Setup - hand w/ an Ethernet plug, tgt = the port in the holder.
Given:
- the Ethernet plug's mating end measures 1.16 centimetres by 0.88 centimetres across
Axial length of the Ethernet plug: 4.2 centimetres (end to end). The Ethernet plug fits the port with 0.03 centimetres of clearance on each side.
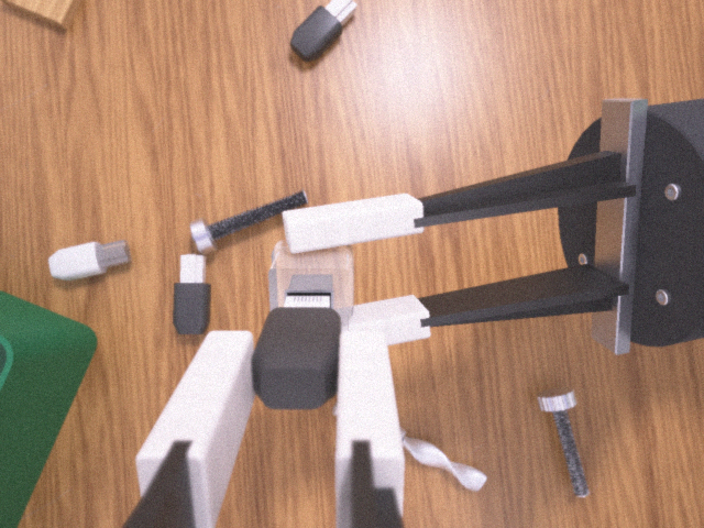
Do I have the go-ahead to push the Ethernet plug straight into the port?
Yes. It's lined up and straight, so guide it straight in.

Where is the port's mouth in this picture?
[309, 304]

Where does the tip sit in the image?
[308, 307]

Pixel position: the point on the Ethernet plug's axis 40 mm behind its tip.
[293, 383]

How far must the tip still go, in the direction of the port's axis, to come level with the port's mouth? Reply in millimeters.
2.5 mm

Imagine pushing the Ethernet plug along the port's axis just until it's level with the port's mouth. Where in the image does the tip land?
[309, 304]
